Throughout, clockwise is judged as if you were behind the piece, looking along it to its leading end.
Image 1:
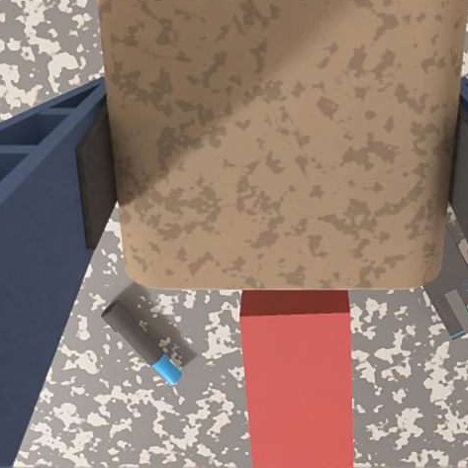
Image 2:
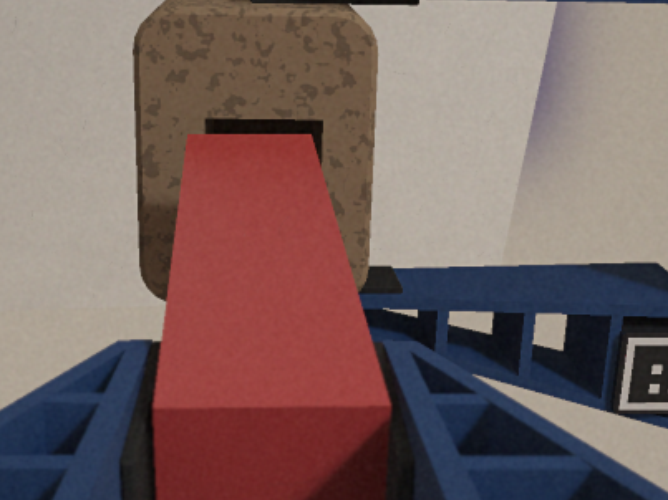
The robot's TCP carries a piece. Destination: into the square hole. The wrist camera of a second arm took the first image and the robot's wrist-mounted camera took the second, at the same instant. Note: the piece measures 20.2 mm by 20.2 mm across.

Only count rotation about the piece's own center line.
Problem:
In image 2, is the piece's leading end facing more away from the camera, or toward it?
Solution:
Away

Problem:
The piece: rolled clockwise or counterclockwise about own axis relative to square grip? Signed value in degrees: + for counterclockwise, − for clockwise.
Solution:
0

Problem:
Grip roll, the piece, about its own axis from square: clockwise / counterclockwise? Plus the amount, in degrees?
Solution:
0°
